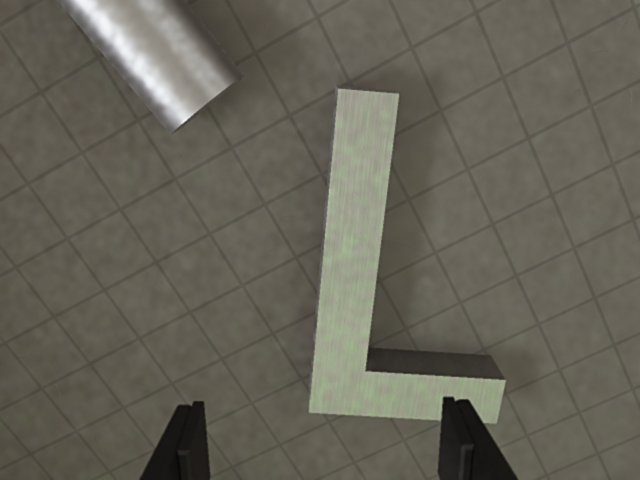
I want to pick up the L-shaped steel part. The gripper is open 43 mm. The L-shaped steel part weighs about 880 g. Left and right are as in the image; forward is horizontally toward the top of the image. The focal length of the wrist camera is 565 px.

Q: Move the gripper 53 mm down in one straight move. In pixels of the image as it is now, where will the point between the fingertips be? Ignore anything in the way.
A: (319, 311)

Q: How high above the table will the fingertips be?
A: 106 mm

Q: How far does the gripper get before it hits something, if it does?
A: All the way

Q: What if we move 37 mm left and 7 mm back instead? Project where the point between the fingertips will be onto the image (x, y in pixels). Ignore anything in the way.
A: (125, 469)

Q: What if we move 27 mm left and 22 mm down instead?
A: (201, 373)

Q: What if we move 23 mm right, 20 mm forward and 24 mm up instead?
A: (500, 422)

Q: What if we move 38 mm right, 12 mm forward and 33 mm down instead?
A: (481, 299)
